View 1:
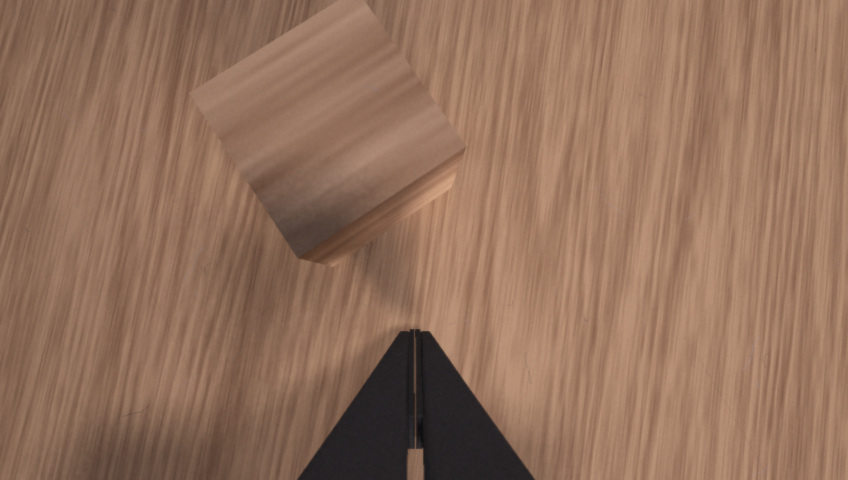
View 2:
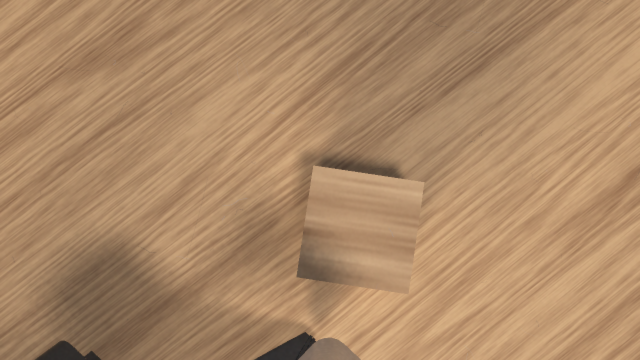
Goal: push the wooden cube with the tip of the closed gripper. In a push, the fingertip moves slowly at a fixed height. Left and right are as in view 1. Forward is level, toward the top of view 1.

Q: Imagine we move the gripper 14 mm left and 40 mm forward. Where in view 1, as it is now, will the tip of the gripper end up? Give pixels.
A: (367, 210)

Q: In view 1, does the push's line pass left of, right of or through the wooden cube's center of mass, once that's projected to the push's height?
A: Through it

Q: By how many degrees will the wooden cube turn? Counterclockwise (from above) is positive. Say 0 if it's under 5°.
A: 0

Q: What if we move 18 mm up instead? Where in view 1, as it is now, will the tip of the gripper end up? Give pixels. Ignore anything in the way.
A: (414, 350)
